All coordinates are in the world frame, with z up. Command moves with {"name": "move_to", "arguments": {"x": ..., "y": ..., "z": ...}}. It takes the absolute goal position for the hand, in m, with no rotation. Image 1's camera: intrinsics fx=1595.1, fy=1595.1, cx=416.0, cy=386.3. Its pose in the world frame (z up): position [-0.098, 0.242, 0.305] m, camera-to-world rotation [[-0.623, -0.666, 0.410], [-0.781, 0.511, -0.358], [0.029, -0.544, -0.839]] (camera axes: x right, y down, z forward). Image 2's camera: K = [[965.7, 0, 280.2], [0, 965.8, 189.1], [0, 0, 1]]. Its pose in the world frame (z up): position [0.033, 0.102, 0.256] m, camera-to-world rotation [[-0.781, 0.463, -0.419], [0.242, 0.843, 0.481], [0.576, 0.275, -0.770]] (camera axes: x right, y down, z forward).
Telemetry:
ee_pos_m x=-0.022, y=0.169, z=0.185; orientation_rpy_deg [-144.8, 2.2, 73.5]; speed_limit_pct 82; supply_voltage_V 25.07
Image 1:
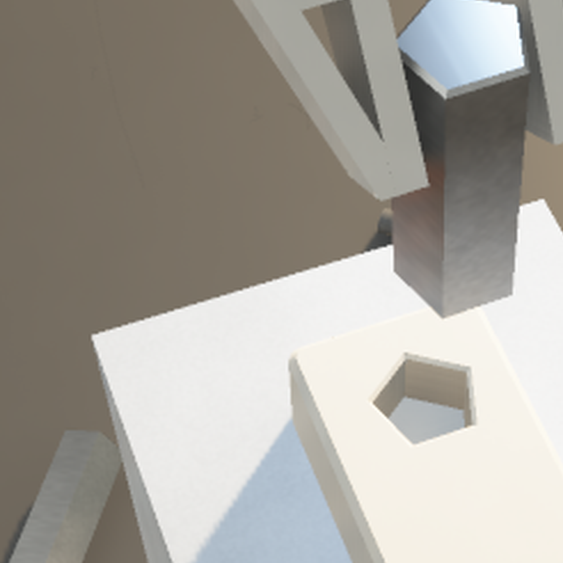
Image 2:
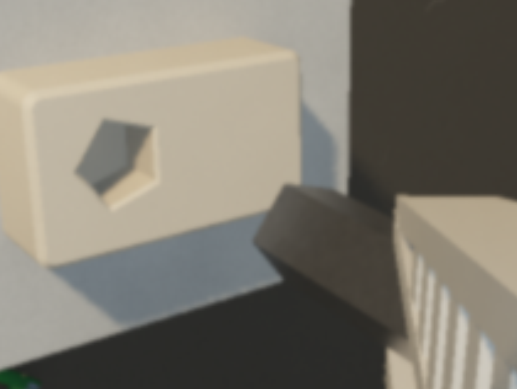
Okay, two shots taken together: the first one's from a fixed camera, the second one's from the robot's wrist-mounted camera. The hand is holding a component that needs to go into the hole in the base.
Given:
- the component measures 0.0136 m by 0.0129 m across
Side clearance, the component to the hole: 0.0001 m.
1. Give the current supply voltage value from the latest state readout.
25.07 V
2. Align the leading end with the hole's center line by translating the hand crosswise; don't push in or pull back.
{"name": "move_to", "arguments": {"x": -0.016, "y": 0.167, "z": 0.185}}
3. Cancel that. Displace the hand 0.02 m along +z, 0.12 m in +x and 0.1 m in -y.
{"name": "move_to", "arguments": {"x": 0.098, "y": 0.069, "z": 0.205}}
